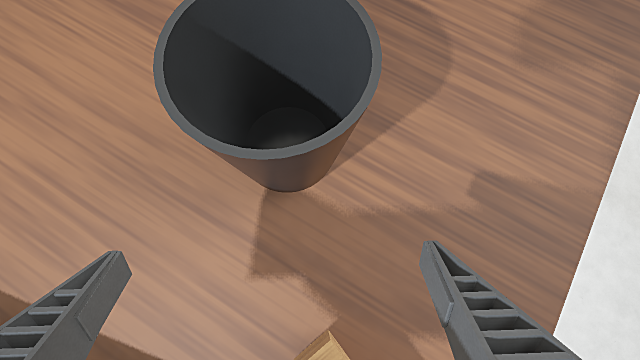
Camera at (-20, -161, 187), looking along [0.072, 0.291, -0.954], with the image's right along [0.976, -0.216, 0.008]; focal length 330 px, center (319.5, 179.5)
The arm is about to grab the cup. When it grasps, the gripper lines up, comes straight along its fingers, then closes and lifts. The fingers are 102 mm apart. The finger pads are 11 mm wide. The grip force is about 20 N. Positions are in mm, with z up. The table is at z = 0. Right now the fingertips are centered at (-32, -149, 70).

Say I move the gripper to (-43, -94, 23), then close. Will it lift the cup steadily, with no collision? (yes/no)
no

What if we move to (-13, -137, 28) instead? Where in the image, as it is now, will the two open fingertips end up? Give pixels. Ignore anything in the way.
(215, 232) and (425, 226)

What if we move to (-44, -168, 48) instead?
(128, 321) and (390, 311)

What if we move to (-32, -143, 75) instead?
(118, 244) and (420, 234)

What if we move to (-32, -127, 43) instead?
(158, 215) and (387, 208)

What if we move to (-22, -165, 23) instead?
(206, 296) and (423, 289)

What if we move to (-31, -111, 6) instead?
(188, 201) and (368, 196)

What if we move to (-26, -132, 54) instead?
(161, 220) and (411, 212)
